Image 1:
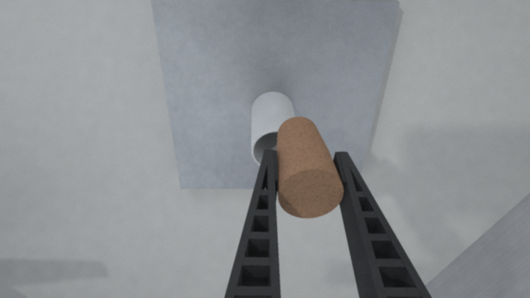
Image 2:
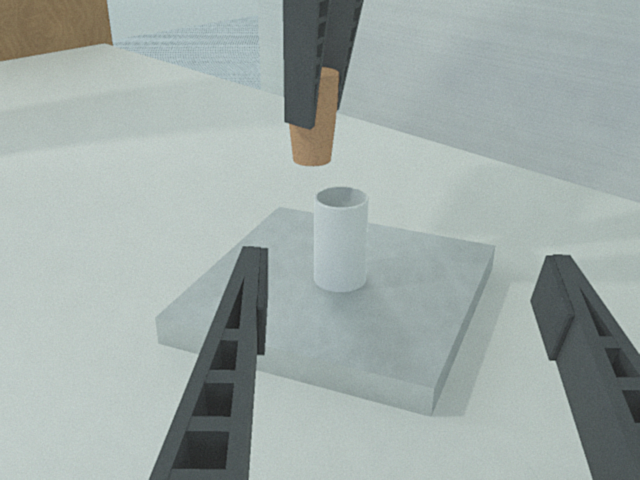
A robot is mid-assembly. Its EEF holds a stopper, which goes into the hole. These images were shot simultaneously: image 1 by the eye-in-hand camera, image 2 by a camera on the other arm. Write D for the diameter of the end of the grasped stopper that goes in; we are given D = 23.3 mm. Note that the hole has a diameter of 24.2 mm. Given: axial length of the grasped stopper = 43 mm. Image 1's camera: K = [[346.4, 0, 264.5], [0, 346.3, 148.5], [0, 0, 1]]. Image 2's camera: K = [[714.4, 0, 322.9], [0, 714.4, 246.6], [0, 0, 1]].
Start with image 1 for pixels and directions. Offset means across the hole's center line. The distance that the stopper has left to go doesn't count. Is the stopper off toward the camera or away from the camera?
toward the camera
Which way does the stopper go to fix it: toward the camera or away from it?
Away from the camera, 17.4 mm.
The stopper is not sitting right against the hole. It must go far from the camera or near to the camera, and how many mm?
Far from the camera, by 17.4 mm.
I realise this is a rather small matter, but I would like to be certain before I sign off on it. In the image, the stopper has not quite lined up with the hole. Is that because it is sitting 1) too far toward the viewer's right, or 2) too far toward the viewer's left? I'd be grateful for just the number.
1
